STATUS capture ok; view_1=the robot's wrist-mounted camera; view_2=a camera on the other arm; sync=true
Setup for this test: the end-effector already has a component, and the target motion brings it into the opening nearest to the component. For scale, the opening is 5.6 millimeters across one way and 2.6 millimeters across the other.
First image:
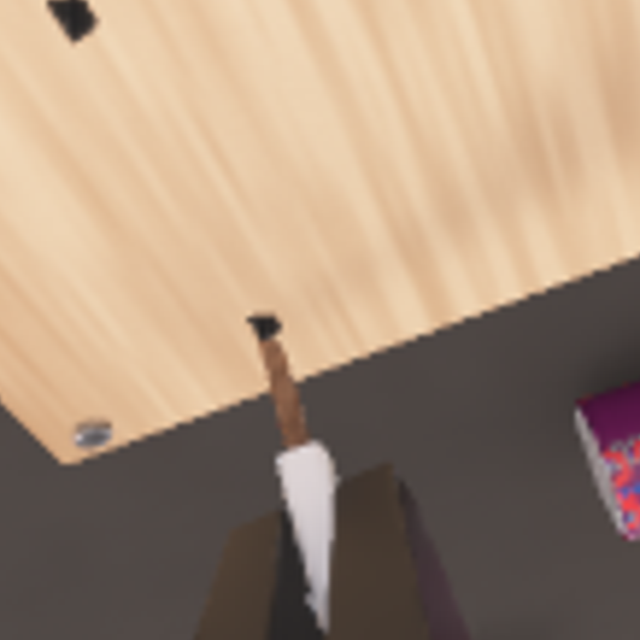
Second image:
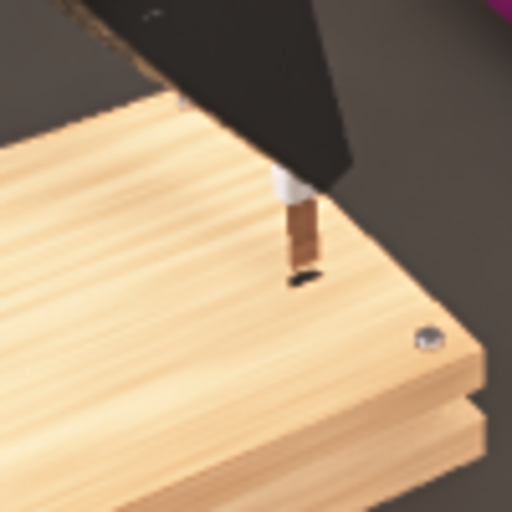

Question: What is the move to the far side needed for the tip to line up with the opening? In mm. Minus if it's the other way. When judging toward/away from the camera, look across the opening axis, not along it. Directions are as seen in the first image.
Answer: -0.1
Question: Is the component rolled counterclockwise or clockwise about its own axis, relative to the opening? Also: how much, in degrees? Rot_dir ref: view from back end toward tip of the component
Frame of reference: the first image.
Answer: Hard to tell from this view: probably between 24° clockwise and 13° counterclockwise. I'd look again from closer, or from another side.
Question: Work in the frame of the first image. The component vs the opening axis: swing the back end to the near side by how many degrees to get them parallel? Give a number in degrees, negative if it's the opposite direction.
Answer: 0
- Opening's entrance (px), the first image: (266, 326)
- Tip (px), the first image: (273, 348)
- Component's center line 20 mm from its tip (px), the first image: (323, 528)
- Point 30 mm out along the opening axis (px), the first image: (343, 601)
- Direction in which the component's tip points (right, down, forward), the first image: [-0.22, -0.71, 0.67]
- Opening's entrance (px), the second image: (303, 277)
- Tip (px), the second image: (303, 262)
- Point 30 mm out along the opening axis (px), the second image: (290, 107)
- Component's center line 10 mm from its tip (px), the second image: (298, 207)
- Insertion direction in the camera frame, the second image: [0.05, 0.82, 0.56]
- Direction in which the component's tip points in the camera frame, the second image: [0.05, 0.82, 0.57]
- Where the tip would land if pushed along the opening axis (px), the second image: (304, 277)
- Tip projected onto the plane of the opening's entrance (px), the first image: (266, 326)
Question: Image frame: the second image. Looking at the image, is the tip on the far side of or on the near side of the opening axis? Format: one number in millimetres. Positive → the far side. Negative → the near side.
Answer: 0.1
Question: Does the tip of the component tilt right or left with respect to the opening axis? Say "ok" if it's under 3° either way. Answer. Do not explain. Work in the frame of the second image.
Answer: ok
